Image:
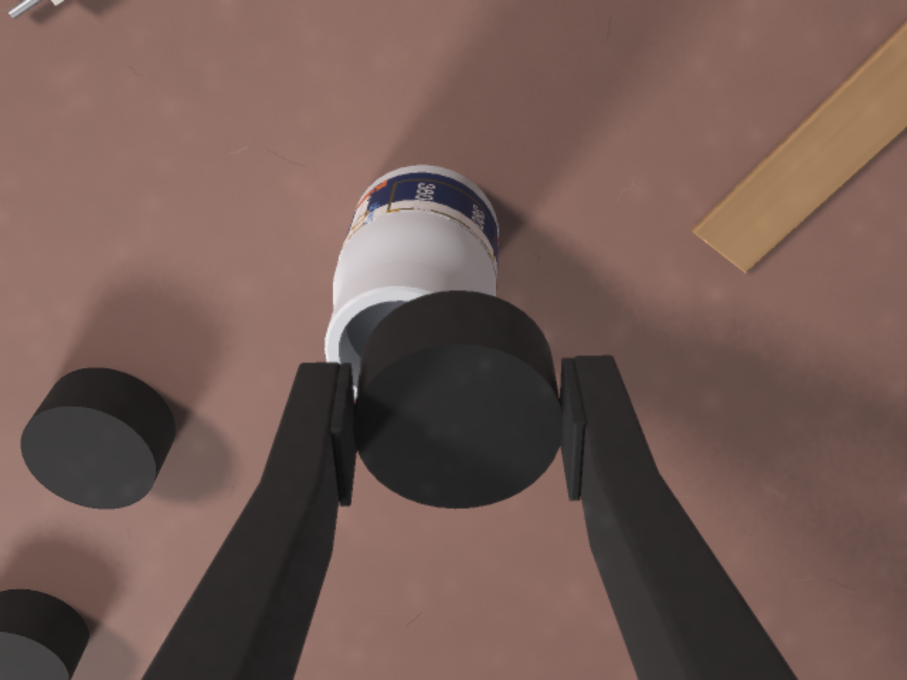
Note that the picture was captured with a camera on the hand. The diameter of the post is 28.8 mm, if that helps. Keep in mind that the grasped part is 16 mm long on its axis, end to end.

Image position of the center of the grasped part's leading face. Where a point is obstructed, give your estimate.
(456, 372)

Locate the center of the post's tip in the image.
(402, 355)

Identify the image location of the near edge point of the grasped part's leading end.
(470, 290)

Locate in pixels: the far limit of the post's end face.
(395, 414)

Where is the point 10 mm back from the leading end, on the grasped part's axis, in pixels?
(457, 407)

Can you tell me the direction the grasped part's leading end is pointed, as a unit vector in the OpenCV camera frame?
[-0.01, -0.55, 0.83]

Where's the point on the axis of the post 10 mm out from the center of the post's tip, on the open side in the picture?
(396, 388)

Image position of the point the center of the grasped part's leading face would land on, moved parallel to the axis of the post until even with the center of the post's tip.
(459, 348)

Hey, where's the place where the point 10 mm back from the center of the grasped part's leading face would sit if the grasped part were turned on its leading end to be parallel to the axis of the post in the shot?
(453, 407)

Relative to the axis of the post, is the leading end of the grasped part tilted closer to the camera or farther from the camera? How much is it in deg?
1° farther

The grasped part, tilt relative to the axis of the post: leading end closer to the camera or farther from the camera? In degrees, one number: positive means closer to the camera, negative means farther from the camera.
-1

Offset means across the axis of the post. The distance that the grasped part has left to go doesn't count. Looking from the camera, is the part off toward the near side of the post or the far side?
Near side

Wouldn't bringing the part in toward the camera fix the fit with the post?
No

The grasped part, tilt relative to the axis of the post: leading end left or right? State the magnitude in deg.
4° left

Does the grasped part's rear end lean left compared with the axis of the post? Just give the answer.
no

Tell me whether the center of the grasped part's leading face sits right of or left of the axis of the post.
right

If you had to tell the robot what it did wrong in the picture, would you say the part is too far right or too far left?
I'd say it's too far right.
